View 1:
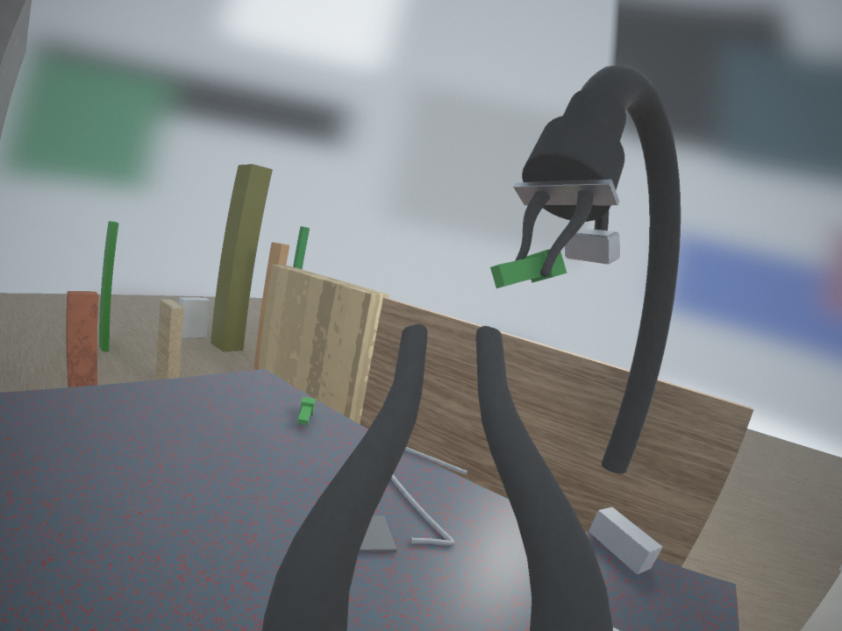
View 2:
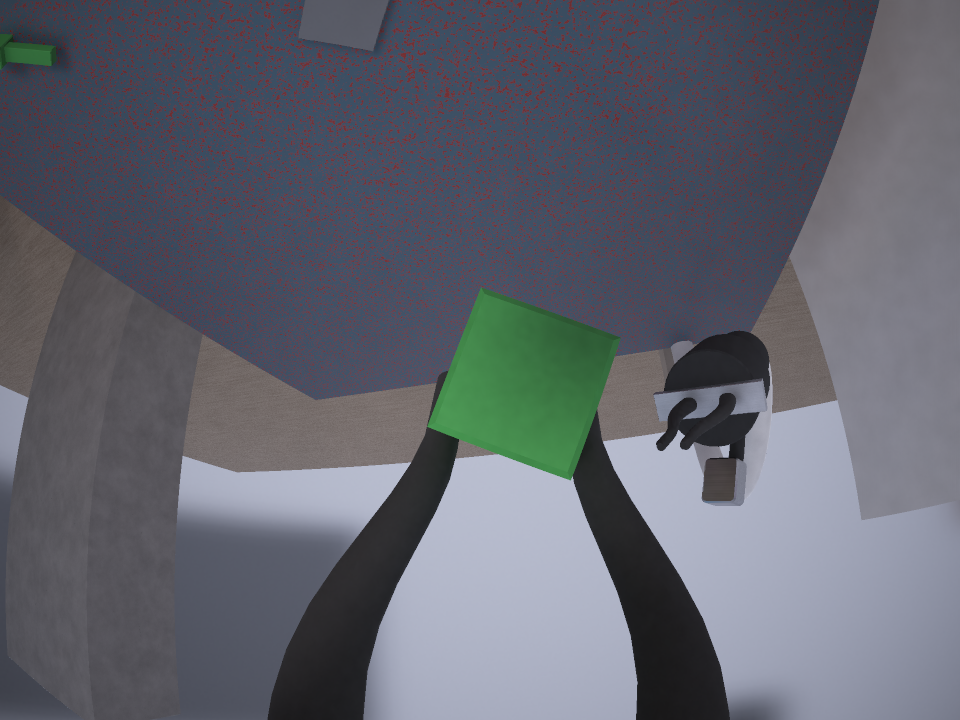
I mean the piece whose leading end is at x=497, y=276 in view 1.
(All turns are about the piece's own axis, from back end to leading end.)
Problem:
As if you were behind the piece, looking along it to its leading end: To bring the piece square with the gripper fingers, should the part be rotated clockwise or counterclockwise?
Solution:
counterclockwise
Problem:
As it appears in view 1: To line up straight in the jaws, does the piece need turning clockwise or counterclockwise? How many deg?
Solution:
19 degrees clockwise
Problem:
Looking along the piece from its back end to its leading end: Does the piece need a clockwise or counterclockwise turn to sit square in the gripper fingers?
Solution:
counterclockwise
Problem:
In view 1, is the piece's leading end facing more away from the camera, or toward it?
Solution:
toward
